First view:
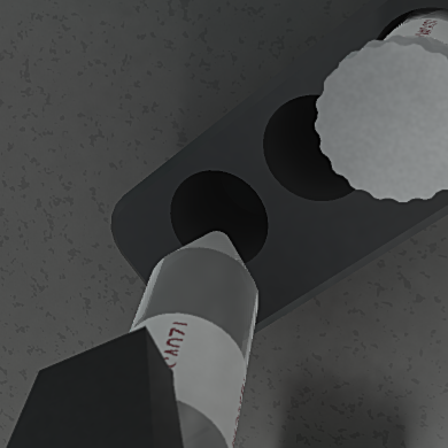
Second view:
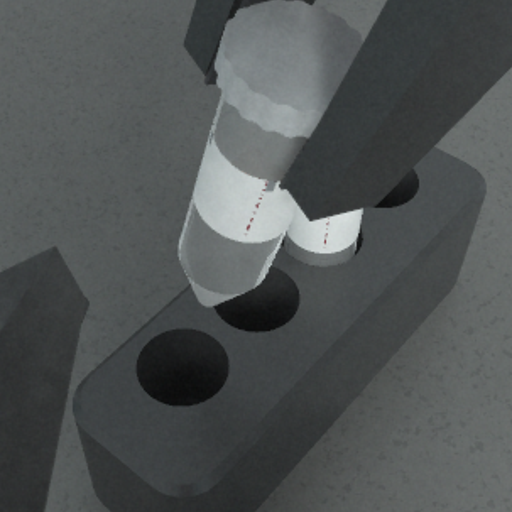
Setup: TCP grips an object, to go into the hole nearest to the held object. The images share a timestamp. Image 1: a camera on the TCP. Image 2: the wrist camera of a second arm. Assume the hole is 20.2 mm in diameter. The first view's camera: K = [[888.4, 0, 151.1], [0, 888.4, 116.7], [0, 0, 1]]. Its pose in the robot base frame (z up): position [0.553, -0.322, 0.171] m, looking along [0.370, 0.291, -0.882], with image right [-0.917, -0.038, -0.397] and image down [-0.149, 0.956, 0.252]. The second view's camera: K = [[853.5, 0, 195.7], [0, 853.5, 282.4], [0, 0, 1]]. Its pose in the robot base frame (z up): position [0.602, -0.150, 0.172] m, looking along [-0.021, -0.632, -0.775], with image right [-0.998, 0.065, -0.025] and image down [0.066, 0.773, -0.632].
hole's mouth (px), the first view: [218, 219]
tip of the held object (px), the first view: [217, 242]
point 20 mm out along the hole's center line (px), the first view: [180, 259]
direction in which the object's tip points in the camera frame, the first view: [0.21, -0.40, 0.89]
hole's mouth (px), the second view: [182, 366]
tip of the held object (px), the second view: [208, 297]
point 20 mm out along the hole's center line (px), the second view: [178, 310]
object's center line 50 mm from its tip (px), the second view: [269, 132]
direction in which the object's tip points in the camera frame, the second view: [-0.18, 0.52, 0.83]
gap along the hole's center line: 18 mm
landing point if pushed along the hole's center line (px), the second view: [209, 348]
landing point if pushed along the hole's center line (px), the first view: [249, 206]
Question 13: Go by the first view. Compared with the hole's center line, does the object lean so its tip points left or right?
left
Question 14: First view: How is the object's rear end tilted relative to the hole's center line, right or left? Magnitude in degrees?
right, 11°
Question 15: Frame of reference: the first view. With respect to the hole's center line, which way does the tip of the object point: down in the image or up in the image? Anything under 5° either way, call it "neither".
up
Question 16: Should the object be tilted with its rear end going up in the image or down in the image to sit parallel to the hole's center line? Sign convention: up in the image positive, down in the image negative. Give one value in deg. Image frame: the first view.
+8
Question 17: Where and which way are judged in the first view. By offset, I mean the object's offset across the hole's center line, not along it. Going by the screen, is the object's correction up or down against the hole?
The correction is down on the screen.
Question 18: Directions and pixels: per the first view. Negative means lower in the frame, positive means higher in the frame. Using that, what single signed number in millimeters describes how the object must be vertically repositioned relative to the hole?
-4 mm
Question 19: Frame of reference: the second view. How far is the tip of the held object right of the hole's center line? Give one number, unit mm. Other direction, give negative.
+6
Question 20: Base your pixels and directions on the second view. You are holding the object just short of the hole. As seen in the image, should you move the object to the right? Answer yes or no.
No
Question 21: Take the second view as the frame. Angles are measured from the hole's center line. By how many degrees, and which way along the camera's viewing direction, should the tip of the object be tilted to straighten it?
8° toward the camera
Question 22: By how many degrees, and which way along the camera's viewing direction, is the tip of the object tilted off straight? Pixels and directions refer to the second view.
8° away from the camera
